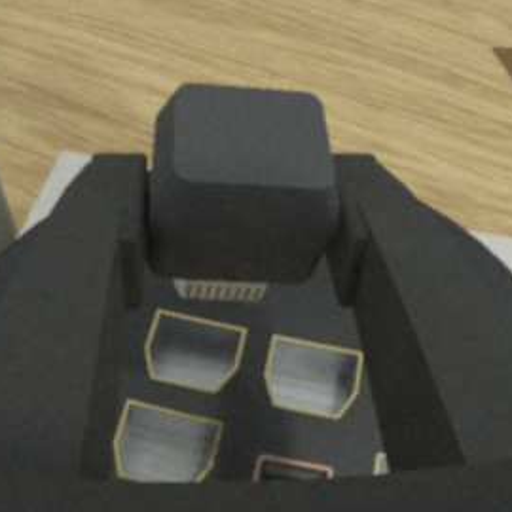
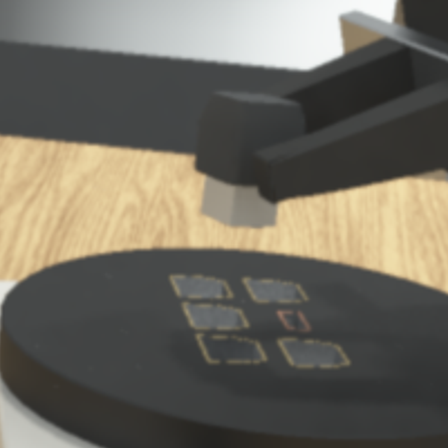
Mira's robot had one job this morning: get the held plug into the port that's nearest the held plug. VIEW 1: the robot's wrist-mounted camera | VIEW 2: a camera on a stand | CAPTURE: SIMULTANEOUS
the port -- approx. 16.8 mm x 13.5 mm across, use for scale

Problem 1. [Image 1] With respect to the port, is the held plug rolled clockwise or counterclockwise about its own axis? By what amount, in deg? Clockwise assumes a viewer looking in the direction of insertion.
15° counterclockwise
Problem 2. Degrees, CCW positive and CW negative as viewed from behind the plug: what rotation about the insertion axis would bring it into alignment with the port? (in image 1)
-15°
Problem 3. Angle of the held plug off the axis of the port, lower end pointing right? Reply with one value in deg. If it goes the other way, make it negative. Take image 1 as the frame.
-6
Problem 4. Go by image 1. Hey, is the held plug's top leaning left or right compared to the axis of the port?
Right
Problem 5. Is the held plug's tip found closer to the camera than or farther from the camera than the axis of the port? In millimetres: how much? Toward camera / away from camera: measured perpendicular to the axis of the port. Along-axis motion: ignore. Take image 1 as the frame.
0.3 mm farther
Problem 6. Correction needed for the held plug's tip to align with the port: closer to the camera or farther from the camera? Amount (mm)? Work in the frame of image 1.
0.3 mm closer
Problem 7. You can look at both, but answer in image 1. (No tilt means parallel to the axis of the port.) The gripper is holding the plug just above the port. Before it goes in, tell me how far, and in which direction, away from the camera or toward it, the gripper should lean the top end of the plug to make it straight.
3 degrees, away from the camera
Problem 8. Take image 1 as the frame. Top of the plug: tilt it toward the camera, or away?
Away
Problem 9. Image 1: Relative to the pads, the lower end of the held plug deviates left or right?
Left
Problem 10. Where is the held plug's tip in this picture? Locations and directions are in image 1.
x=219, y=261
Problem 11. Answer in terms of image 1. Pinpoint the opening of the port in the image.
x=192, y=351
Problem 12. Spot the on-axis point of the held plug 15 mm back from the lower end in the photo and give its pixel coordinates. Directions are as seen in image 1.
x=234, y=203
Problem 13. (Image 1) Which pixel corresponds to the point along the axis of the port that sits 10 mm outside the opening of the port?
x=192, y=327
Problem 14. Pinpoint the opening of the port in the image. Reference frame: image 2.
x=232, y=349
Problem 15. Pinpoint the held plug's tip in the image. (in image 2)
x=239, y=221
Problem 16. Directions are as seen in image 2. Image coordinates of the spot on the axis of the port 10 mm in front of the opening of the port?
x=236, y=310
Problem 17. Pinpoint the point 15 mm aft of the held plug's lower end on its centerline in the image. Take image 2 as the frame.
x=248, y=157
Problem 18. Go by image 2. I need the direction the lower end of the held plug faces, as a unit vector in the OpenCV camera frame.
[-0.09, 0.97, 0.24]
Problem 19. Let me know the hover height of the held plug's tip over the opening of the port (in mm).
30.7
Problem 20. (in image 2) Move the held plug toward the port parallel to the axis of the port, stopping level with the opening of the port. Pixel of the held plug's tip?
x=224, y=343
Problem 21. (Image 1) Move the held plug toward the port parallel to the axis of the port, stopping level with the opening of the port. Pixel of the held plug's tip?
x=213, y=351
